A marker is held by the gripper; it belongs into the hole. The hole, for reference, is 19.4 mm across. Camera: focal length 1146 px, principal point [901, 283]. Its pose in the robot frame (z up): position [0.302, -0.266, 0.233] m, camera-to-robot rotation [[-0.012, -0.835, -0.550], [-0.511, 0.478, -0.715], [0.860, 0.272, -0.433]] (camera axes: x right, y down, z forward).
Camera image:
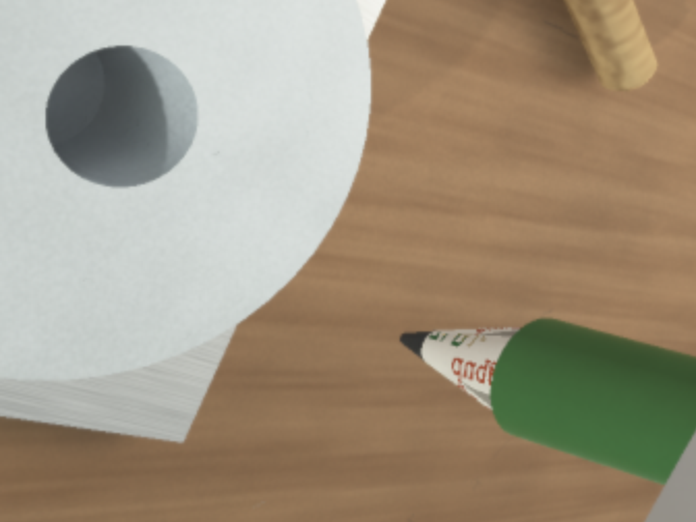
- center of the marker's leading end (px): [404, 338]
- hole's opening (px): [125, 117]
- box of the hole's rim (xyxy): [45, 45, 198, 187]
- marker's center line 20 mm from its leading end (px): [535, 377]
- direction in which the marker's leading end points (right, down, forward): [-0.89, -0.19, 0.40]
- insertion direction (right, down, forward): [-0.86, -0.27, 0.43]
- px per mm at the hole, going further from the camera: 7.7
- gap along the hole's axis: 57.2 mm
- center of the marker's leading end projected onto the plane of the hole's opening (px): [126, 217]
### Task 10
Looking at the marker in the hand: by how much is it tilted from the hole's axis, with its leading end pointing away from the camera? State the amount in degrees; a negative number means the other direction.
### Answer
-1
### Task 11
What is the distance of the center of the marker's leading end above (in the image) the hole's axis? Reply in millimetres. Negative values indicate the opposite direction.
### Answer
-12.5
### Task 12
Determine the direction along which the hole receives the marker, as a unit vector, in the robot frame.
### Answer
[0.00, 0.00, -1.00]
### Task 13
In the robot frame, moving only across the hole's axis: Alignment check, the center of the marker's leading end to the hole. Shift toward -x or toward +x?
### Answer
+x
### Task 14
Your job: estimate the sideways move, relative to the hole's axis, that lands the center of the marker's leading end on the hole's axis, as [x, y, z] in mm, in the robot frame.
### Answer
[13.0, -5.0, 0.0]
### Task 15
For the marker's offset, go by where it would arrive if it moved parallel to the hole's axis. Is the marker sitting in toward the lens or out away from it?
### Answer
out
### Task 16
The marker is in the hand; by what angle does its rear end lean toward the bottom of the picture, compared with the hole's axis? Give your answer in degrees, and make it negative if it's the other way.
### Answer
-5
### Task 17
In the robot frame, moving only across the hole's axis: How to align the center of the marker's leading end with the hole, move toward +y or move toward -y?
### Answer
-y
